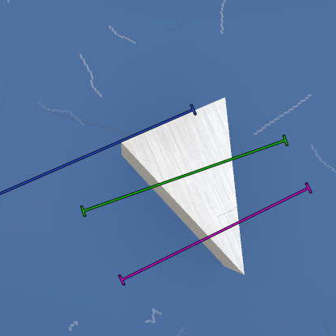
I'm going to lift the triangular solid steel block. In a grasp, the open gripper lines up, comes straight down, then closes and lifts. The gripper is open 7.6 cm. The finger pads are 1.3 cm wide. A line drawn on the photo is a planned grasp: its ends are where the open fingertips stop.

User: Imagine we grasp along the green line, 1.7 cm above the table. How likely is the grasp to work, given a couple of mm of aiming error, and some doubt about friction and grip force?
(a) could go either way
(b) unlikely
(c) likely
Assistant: c
